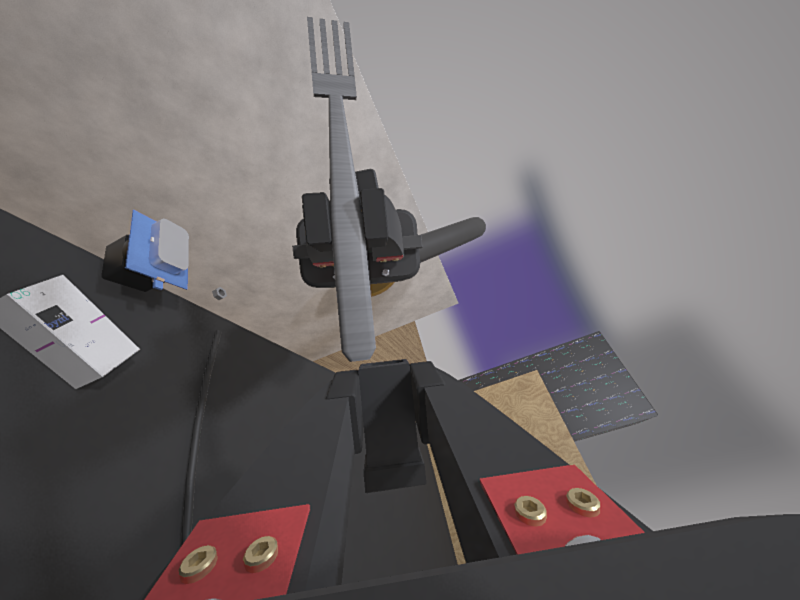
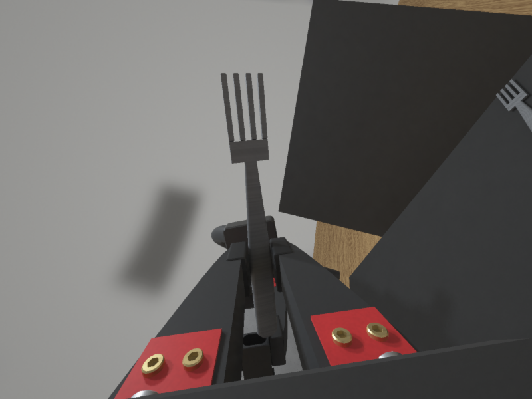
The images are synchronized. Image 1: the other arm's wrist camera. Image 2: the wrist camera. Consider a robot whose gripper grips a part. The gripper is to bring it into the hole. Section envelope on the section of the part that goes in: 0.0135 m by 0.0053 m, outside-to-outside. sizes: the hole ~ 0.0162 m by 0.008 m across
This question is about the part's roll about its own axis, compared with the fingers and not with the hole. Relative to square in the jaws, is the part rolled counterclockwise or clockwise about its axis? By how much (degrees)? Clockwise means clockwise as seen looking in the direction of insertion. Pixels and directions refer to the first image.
9° counterclockwise

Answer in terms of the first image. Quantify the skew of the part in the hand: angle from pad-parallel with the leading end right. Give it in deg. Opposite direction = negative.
0

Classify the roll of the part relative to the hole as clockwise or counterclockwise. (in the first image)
Counterclockwise

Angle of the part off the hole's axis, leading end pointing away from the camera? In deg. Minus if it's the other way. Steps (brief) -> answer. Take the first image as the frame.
If it were straight, the part would be seen about 83° from end-on
It's seen about 86° from end-on
Its rear end leans 86 - 83 = 3° away from the camera, so its leading end points towards the camera
Final answer: -3
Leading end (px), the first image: (359, 360)
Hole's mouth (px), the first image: (383, 363)
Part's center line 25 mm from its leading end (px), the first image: (354, 297)
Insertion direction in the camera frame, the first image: [0.10, 0.99, -0.06]
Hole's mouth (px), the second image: (254, 339)
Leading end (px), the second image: (267, 334)
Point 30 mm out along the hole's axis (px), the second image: (249, 300)
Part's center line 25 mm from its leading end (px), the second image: (264, 304)
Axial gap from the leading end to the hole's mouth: 2.1 mm
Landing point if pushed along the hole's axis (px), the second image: (268, 337)
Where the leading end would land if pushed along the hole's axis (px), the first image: (360, 365)
